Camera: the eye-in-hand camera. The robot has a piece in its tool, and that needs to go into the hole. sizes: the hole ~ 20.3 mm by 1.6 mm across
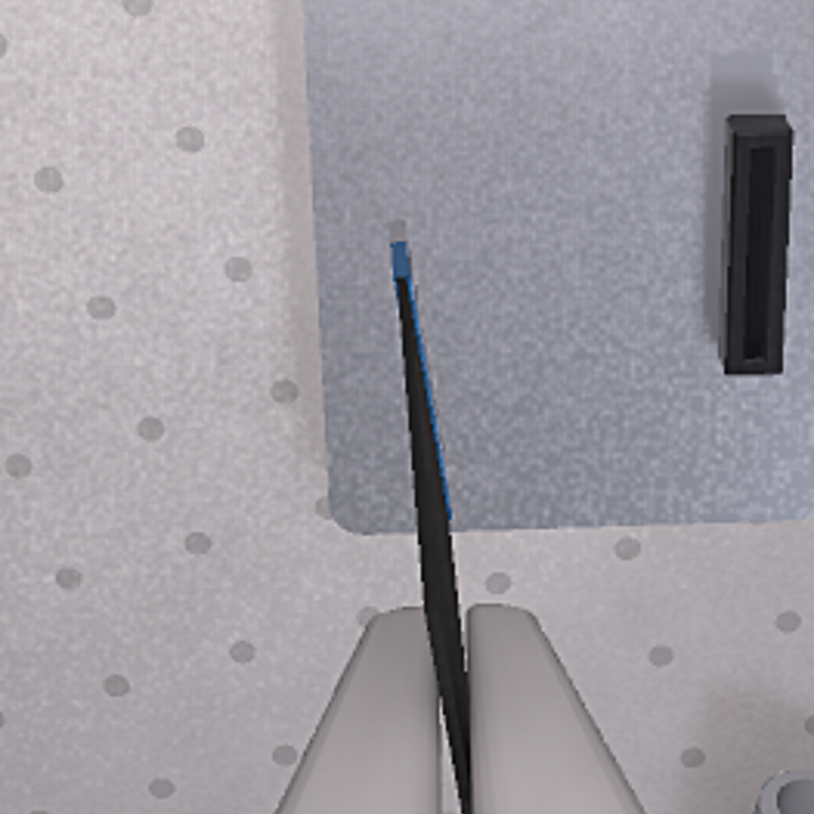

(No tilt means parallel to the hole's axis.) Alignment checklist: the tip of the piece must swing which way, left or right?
right
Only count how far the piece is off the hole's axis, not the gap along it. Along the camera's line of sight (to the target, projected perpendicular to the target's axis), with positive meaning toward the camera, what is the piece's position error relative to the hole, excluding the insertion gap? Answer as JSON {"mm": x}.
{"mm": 10}
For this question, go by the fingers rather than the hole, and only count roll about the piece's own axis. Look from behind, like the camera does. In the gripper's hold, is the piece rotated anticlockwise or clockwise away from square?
It's rotated anticlockwise by 7 degrees.
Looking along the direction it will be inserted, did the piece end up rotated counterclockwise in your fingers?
Yes
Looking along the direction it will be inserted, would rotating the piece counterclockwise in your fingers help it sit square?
No
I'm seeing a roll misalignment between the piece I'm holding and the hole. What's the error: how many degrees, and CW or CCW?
7° CCW
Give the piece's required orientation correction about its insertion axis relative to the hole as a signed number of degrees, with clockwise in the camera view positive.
7°
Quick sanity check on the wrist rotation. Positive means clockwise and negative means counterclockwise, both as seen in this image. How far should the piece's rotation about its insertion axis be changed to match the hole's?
7°
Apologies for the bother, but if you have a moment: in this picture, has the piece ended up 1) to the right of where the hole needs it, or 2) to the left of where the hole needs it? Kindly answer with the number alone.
2
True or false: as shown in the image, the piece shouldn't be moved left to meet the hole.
True
